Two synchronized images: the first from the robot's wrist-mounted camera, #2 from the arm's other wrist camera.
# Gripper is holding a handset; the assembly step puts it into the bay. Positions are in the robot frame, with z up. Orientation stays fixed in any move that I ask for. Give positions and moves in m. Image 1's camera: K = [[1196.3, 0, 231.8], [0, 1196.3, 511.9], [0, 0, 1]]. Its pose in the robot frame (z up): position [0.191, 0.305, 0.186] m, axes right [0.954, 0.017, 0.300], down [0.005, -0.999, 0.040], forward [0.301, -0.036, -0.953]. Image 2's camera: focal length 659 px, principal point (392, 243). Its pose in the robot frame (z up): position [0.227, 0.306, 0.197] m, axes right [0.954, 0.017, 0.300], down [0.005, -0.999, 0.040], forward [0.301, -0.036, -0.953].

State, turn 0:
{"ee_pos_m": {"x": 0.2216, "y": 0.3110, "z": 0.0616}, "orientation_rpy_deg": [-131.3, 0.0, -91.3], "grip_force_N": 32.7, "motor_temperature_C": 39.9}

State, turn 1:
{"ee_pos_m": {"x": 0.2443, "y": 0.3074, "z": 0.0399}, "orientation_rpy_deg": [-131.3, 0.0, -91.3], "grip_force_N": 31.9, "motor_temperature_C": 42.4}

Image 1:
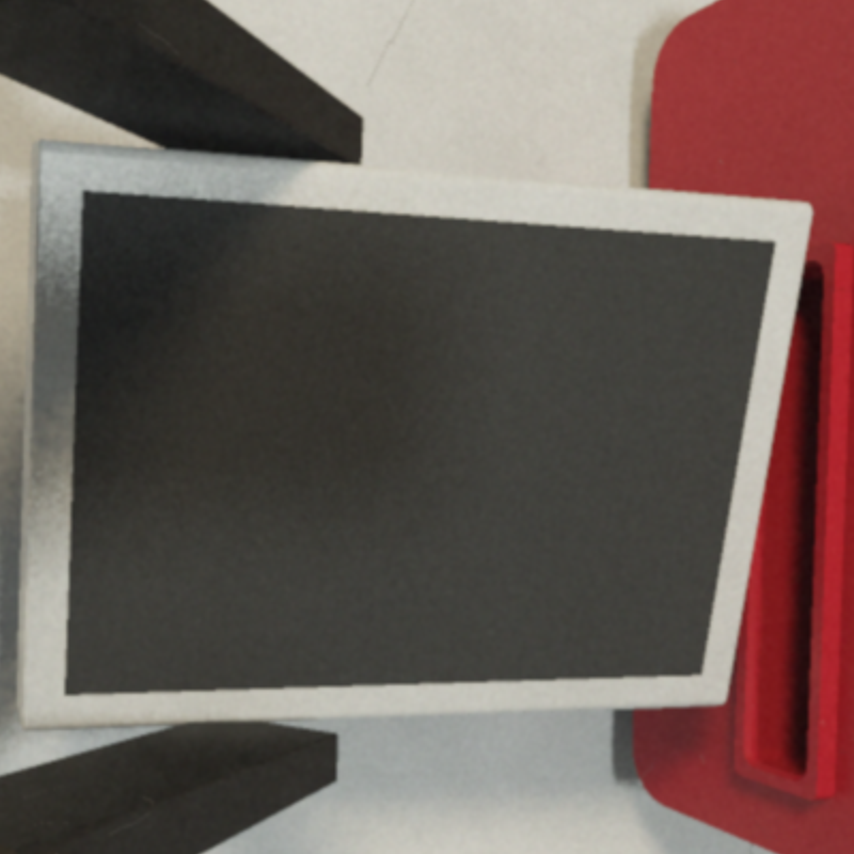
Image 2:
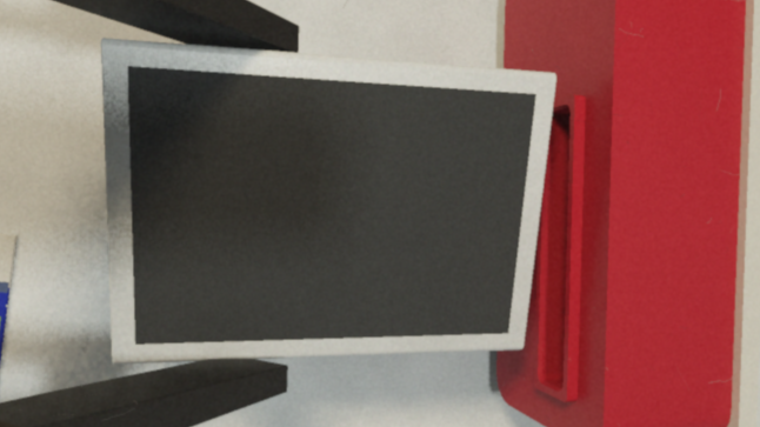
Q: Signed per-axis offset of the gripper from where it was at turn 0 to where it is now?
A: {"x": 0.0227, "y": -0.0036, "z": -0.0217}
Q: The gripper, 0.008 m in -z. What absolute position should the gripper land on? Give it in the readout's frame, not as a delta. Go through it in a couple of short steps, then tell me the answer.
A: Now at {"x": 0.2443, "y": 0.3074, "z": 0.0399}
Move by {"x": 0.0000, "y": 0.0000, "z": -0.0080}
x: 0.2443 + 0.0000 = 0.2443
y: 0.3074 + 0.0000 = 0.3074
z: 0.0399 - 0.0080 = 0.0319
Final answer: {"x": 0.2443, "y": 0.3074, "z": 0.0319}
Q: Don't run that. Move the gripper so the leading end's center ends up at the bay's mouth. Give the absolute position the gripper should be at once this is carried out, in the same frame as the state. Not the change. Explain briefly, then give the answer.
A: Now at {"x": 0.2443, "y": 0.3074, "z": 0.0399}
Move by {"x": 0.0067, "y": -0.0086, "z": 0.0003}
x: 0.2443 + 0.0067 = 0.2510
y: 0.3074 - 0.0086 = 0.2988
z: 0.0399 + 0.0003 = 0.0402
Final answer: {"x": 0.2510, "y": 0.2988, "z": 0.0402}
